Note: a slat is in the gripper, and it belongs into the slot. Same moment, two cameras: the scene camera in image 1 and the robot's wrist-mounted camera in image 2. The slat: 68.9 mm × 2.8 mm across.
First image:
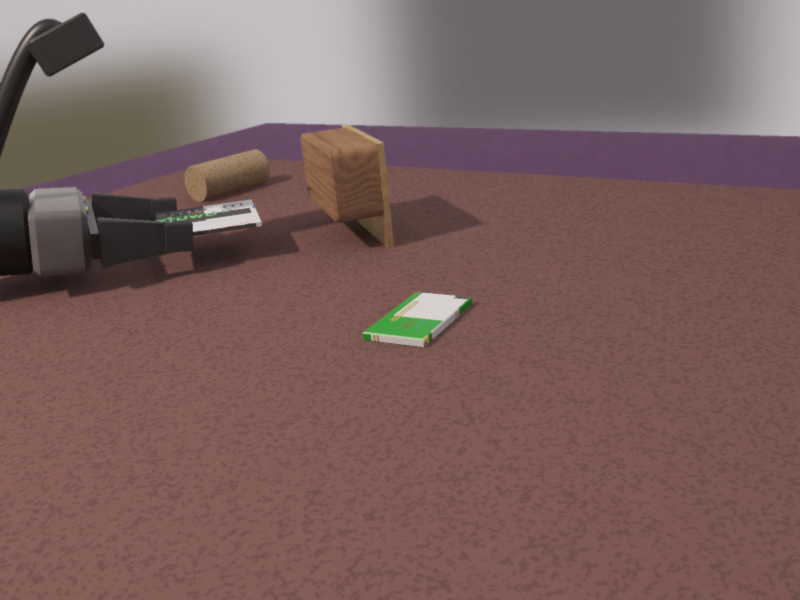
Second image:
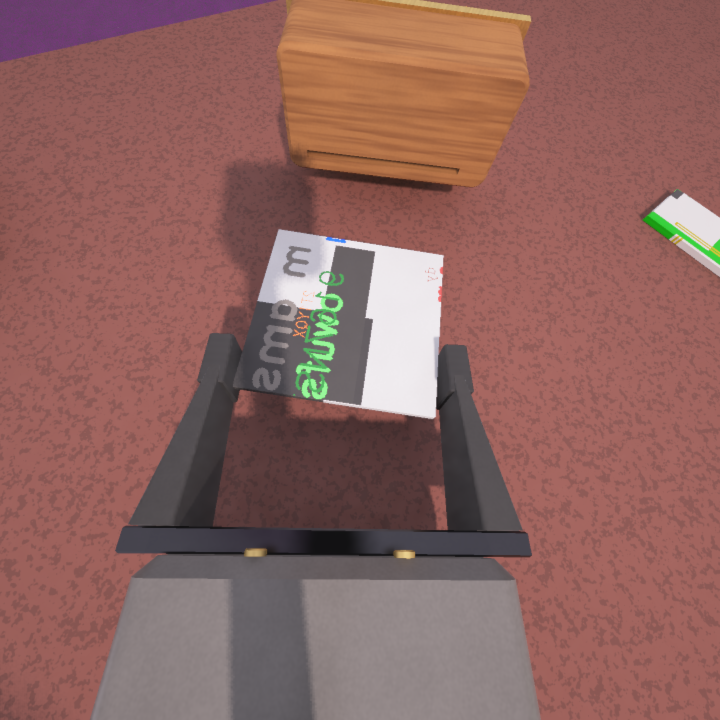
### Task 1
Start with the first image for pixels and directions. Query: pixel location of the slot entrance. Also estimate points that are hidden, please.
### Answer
[319, 197]
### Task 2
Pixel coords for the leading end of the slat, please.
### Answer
[256, 212]
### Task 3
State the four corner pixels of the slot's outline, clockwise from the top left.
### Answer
[308, 185], [330, 205], [330, 210], [308, 189]
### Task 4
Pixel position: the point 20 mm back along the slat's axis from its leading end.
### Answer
[227, 216]
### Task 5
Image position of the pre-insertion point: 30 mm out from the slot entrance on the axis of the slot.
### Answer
[276, 204]
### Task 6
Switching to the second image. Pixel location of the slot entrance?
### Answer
[383, 162]
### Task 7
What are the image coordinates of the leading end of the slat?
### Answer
[361, 244]
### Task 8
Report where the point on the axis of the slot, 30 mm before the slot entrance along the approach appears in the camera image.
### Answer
[379, 212]
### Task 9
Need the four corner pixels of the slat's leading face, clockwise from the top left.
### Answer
[279, 229], [442, 255], [440, 259], [280, 234]
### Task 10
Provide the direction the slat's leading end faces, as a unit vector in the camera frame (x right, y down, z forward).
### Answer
[0.14, -0.92, 0.38]
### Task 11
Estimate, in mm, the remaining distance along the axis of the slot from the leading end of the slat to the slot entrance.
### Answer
43.5 mm
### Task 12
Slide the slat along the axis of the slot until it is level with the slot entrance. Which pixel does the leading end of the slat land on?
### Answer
[368, 170]
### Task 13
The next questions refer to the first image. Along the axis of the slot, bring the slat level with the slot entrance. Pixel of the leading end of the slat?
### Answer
[317, 201]
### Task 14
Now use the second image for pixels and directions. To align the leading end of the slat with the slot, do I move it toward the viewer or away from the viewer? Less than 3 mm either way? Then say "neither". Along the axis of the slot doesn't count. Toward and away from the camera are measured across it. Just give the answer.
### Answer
toward
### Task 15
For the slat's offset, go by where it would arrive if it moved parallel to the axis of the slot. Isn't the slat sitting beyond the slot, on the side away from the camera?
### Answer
Yes
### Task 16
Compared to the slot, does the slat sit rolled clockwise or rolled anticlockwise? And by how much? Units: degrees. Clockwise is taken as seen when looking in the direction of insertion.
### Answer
0°
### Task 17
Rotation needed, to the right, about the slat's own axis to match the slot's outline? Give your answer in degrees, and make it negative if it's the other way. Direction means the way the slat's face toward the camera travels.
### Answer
0
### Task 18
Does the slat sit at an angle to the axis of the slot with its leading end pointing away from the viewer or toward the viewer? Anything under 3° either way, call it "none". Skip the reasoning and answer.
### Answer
none
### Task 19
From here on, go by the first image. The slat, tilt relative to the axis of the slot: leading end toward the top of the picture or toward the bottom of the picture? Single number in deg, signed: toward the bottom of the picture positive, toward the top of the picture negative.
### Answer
+1
